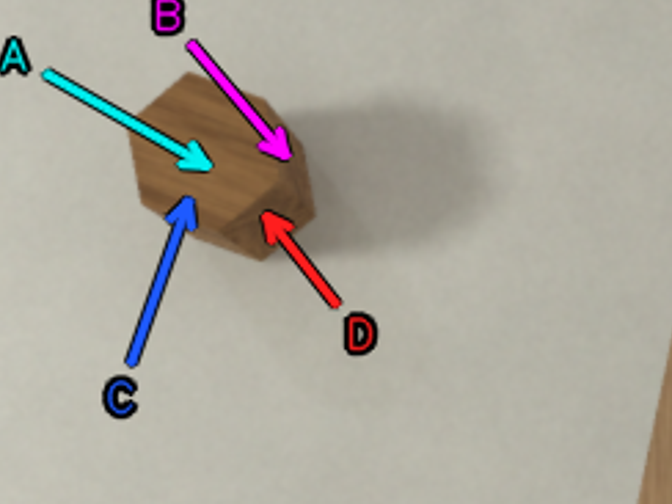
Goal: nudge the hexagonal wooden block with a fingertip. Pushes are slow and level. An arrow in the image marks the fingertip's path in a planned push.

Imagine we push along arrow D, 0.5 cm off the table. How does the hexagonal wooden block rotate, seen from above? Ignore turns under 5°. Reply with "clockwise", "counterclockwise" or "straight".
straight
